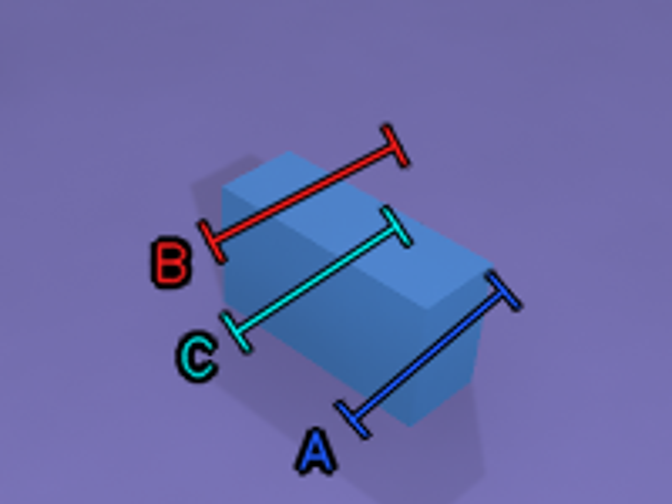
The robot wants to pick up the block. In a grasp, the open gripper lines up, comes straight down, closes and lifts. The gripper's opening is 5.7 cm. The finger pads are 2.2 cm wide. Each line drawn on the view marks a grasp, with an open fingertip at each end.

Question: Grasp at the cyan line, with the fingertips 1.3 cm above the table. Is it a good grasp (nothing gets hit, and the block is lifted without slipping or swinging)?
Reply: Yes.
